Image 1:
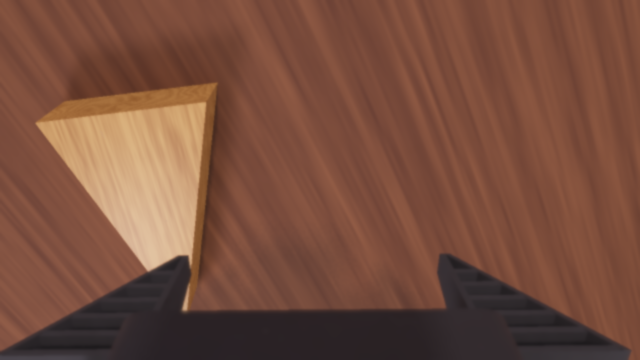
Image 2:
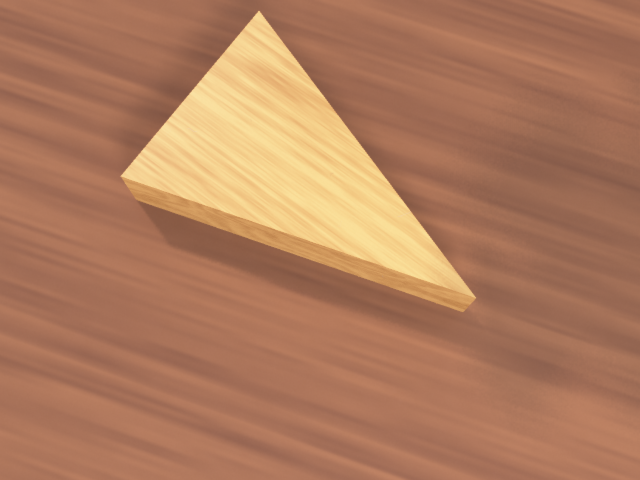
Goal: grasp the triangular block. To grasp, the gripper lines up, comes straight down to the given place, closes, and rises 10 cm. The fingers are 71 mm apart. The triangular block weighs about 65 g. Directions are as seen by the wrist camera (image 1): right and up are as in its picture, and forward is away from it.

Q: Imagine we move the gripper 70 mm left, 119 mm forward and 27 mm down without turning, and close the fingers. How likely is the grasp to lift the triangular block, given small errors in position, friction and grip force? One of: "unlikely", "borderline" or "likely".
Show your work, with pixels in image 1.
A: Open fingertips: (114, 279) and (251, 278)
Their height above the table: 11 mm
Way in: clear.
The fingers overlap it by 16 mm from their tips.
Width at the pads: 12 mm
Once gripped, the pads press on it about 20° from head-on.
Weight: about 65 g
Center of mass: (154, 178), 60 mm horizontally from the middle of where it's gripped
The pads can hold that.
Answer: likely
